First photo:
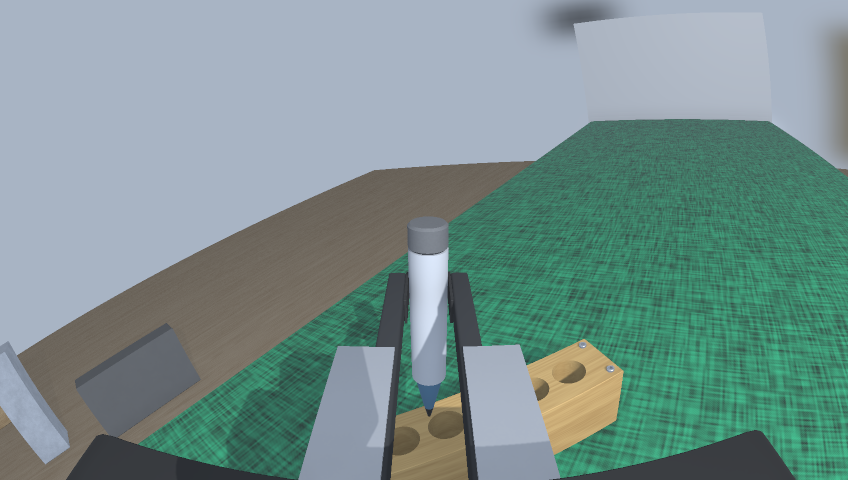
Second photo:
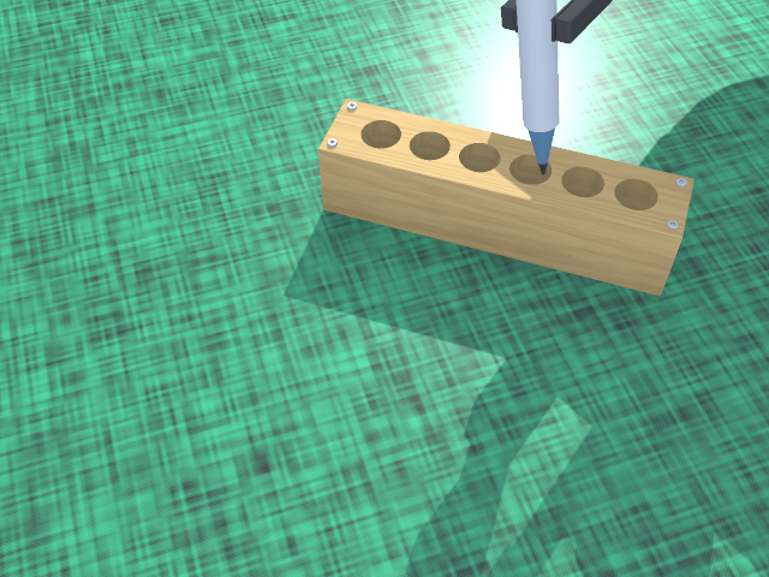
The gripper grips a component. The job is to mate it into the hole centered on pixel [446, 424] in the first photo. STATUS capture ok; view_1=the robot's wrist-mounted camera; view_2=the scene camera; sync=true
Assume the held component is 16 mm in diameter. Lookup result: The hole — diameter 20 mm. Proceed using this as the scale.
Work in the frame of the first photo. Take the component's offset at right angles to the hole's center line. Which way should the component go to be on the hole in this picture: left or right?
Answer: right
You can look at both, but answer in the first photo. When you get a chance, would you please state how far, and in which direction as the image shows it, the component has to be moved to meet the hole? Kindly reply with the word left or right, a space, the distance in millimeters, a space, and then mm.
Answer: right 7.5 mm
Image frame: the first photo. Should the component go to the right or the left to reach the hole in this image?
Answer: The right
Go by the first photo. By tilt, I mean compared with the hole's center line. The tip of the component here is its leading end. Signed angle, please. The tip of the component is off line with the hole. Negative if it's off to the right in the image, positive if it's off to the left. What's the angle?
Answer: 11°
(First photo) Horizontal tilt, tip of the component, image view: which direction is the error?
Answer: Left
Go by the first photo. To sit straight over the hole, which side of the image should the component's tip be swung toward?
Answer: Right
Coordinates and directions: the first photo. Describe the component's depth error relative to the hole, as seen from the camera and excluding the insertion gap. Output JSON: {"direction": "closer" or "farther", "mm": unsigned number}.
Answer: {"direction": "farther", "mm": 4.9}
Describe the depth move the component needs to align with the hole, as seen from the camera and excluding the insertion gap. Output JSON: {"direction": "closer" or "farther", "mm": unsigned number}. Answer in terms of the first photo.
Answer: {"direction": "closer", "mm": 4.9}
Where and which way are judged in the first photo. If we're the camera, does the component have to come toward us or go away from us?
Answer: toward us
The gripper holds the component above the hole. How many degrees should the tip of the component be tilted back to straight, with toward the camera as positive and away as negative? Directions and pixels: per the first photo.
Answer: +3°
